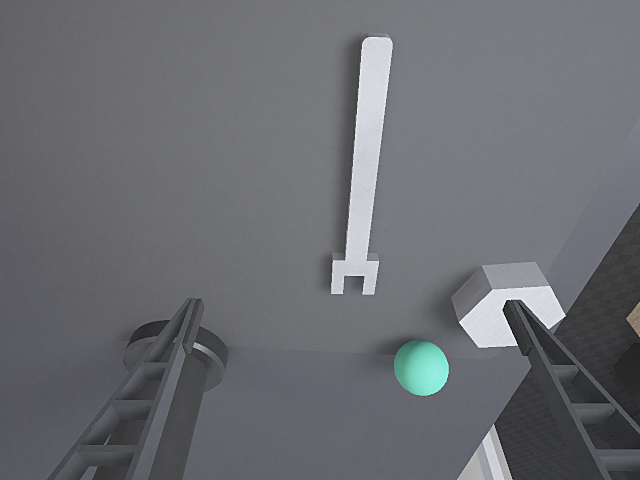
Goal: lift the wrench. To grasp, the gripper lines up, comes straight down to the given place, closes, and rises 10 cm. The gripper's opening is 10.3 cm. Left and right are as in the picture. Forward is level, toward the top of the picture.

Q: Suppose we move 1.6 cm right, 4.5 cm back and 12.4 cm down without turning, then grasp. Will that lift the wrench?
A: Yes.

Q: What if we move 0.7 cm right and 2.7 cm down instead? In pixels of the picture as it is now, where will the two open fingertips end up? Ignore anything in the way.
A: (237, 251) and (497, 252)

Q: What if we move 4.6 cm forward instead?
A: (172, 187) and (553, 188)

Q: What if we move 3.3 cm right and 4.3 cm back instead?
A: (302, 374) and (553, 376)

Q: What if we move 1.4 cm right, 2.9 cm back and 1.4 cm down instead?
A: (257, 324) and (505, 325)

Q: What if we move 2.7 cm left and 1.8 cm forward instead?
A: (108, 264) and (434, 265)

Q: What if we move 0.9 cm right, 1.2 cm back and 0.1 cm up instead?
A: (233, 328) and (520, 329)

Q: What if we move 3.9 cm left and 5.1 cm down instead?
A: (143, 216) and (374, 216)

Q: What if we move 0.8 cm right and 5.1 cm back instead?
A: (244, 383) and (487, 385)
